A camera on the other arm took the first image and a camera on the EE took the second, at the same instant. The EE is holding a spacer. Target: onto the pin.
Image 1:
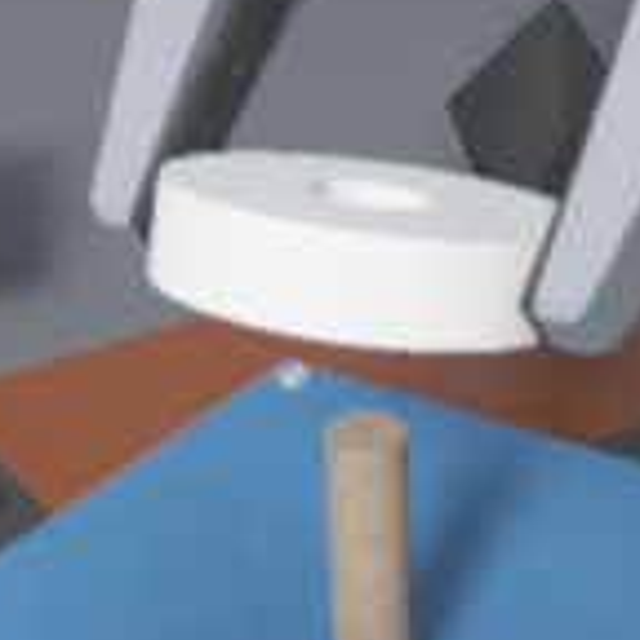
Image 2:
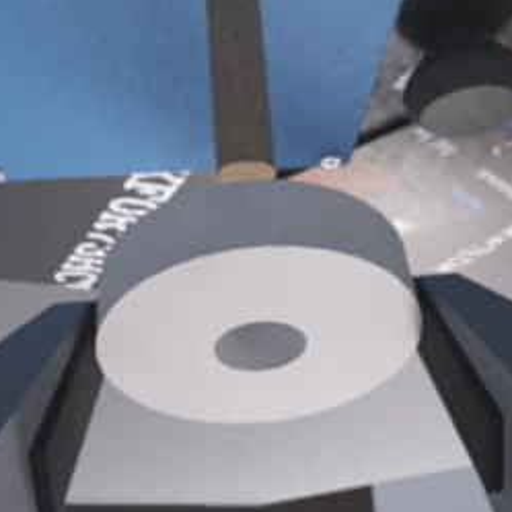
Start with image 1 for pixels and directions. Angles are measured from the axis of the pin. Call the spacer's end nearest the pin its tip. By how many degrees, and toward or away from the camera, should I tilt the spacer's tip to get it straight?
13 degrees, away from the camera.

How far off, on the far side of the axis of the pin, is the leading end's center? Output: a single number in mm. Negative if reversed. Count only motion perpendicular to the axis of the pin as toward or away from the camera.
-0.7

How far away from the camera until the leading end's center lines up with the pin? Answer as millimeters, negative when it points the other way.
+0.7

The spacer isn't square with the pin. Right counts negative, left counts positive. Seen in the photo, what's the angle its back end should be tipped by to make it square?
9°

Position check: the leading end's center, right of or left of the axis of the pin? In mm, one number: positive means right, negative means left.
-0.4
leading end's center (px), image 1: (356, 296)
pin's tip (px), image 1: (365, 430)
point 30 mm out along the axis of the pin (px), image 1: (357, 172)
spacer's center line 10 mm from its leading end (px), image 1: (369, 201)
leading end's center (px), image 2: (253, 281)
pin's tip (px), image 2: (246, 175)
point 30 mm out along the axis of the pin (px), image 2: (261, 375)
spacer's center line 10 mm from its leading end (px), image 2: (260, 342)
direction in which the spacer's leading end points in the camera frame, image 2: [-0.08, -0.77, 0.64]
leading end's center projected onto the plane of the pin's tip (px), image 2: (246, 177)
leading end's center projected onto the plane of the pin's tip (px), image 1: (361, 433)

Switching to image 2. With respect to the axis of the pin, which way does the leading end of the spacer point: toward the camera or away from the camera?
away

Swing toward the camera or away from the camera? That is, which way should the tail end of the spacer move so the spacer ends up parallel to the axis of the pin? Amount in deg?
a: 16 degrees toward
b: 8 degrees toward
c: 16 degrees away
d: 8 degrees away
c
